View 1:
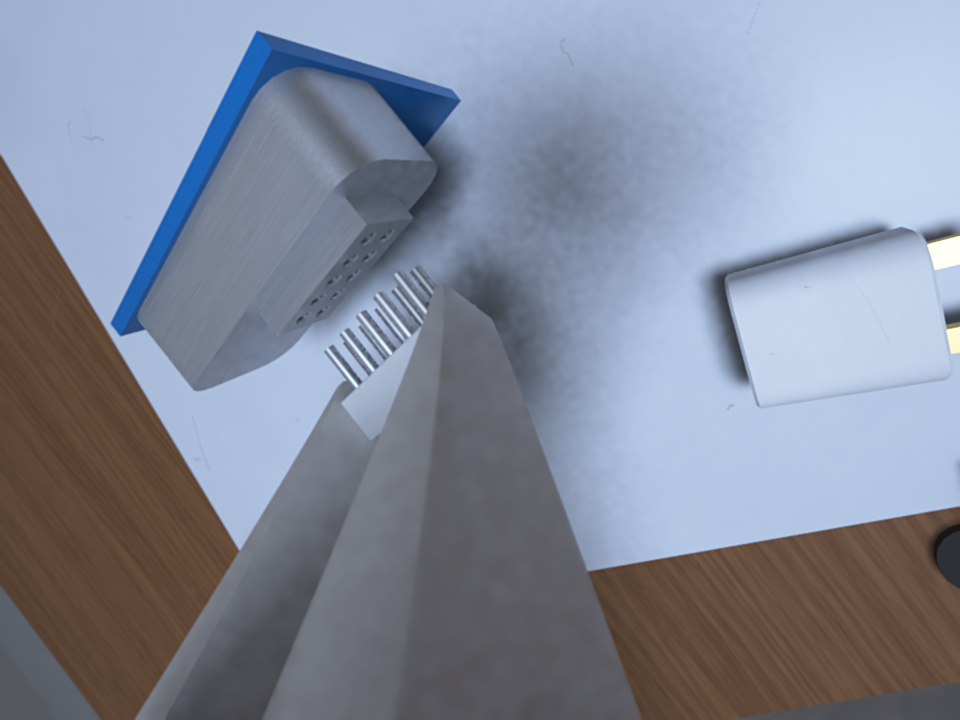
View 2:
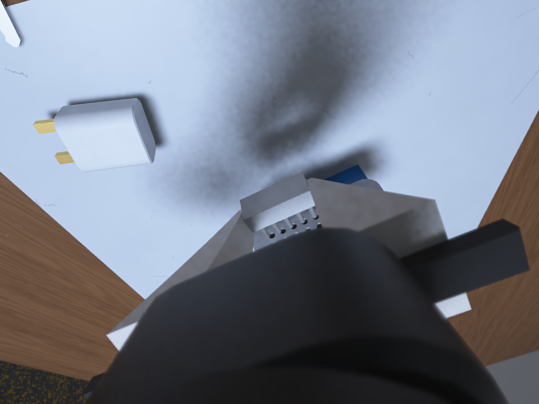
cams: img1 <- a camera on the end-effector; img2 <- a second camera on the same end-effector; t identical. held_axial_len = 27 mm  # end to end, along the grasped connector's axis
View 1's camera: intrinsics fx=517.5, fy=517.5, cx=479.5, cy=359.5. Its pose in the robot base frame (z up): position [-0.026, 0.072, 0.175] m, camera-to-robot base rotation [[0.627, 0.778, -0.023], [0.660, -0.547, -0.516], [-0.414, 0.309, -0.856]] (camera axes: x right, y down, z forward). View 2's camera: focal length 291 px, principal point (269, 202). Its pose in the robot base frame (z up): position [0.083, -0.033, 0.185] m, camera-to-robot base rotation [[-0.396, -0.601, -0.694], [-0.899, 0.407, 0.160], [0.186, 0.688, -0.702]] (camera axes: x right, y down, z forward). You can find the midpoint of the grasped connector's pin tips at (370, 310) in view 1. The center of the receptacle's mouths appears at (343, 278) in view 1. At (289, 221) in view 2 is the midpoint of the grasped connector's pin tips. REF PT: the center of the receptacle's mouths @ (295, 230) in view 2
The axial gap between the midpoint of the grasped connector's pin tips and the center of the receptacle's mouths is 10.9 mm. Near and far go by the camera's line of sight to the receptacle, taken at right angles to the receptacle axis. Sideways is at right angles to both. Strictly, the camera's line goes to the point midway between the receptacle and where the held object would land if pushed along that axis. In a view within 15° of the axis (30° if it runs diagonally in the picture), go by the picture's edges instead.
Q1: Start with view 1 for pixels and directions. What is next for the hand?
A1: It's lined up and straight, so push it straight in.
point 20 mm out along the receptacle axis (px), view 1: (391, 337)
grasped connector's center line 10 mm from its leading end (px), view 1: (393, 340)
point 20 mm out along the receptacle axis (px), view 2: (284, 213)
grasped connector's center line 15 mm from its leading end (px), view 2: (280, 207)
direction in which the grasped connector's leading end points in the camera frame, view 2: [0.39, 0.60, 0.70]
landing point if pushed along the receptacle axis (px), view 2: (294, 230)
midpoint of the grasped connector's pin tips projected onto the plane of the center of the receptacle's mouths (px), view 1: (344, 278)

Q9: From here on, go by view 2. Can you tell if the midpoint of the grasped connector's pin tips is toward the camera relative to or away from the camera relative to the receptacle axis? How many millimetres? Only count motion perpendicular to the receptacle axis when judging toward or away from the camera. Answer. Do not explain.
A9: 0.1 mm away
